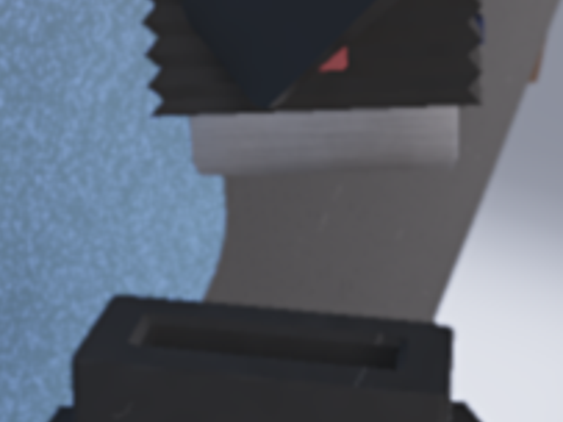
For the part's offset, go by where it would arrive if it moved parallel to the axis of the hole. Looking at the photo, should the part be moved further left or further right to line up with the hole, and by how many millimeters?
Further left, 5.5 mm
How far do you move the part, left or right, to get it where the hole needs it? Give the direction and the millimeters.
5.5 mm left
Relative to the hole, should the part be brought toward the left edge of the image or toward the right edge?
It should be brought toward the left edge.
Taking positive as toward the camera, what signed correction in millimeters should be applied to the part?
+6.1 mm
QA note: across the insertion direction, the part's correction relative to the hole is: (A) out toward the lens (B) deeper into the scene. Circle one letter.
A
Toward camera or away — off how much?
6.1 mm away from the camera.
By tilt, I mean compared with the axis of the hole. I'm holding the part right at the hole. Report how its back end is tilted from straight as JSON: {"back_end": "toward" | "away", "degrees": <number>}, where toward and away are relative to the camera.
{"back_end": "away", "degrees": 4}
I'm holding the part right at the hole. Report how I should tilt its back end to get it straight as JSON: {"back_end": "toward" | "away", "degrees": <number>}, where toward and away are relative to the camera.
{"back_end": "toward", "degrees": 4}
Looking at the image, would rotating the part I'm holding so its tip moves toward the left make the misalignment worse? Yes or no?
No
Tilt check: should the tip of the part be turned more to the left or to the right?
left
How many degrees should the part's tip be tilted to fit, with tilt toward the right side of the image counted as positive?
-6°
